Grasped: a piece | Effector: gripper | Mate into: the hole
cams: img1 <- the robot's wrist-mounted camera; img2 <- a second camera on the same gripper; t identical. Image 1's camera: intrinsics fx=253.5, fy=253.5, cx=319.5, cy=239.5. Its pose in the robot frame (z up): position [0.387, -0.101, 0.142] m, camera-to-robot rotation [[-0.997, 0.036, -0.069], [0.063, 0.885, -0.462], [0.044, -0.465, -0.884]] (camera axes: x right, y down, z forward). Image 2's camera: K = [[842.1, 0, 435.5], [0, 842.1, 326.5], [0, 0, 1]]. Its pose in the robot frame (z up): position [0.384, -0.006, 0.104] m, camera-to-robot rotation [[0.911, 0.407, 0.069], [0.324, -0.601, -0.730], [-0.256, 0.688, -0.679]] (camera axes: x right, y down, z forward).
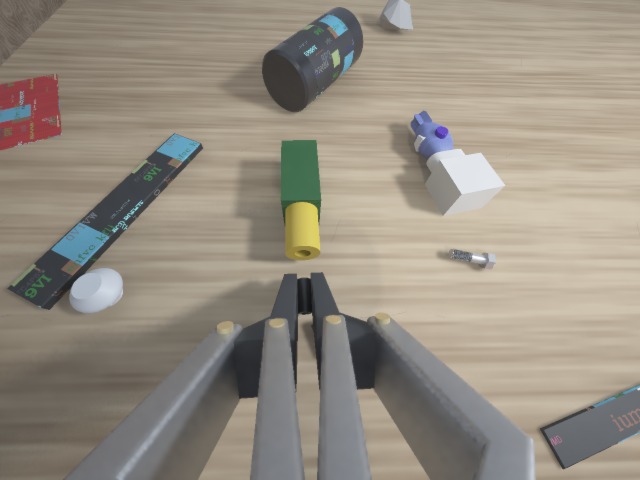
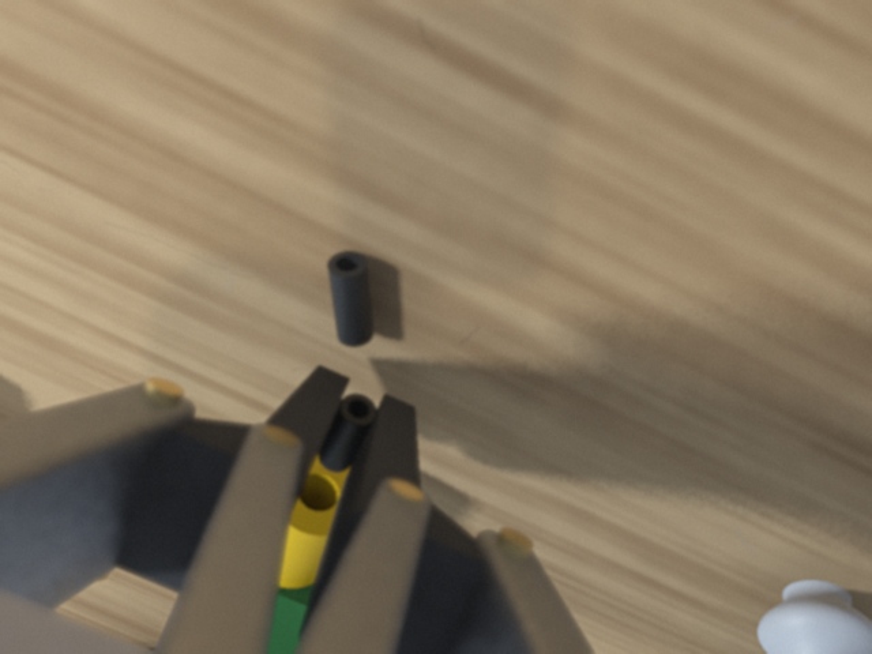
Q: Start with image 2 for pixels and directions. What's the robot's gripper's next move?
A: It's lined up and straight, so push it straight in.
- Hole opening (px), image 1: (303, 253)
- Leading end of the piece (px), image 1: (303, 279)
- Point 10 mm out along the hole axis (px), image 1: (303, 270)
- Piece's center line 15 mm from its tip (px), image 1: (305, 308)
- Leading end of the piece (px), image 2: (335, 456)
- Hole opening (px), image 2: (318, 492)
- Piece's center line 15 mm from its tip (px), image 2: (355, 415)
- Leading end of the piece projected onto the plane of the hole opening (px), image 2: (318, 492)
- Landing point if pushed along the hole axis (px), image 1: (303, 253)
